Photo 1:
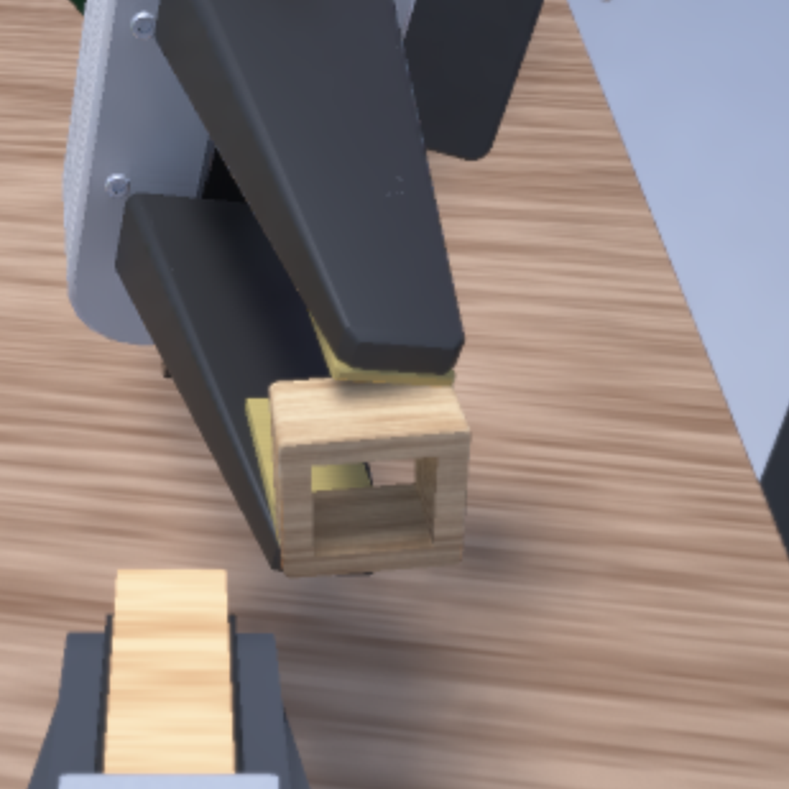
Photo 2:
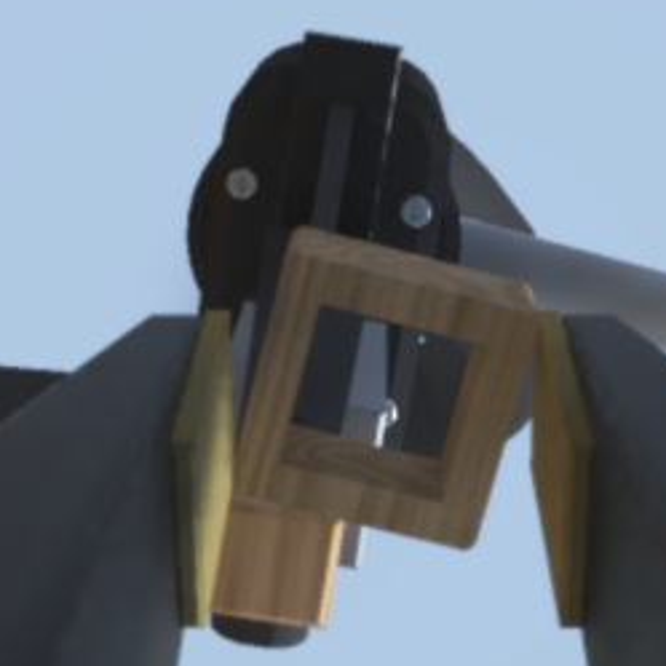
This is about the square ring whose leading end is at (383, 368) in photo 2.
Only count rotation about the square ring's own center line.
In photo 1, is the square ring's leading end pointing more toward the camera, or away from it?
toward
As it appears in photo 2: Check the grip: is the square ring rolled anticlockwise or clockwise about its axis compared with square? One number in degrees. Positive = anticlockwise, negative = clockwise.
-14.6
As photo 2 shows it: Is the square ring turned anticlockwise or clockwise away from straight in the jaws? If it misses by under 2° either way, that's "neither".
clockwise
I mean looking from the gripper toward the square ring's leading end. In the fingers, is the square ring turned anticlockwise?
no
